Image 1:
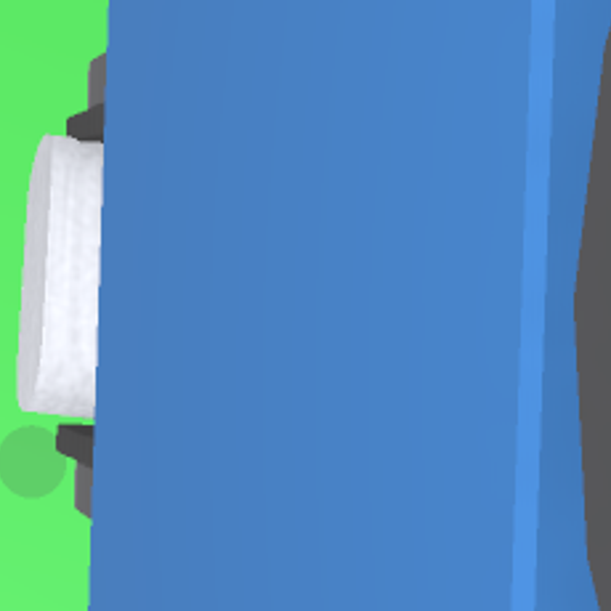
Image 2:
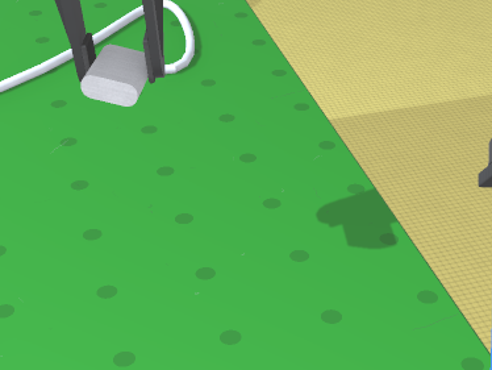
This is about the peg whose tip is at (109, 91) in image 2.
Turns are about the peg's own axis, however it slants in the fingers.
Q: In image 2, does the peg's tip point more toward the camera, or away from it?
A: toward
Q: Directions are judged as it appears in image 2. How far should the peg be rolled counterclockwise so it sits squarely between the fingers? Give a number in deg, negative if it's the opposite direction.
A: 17
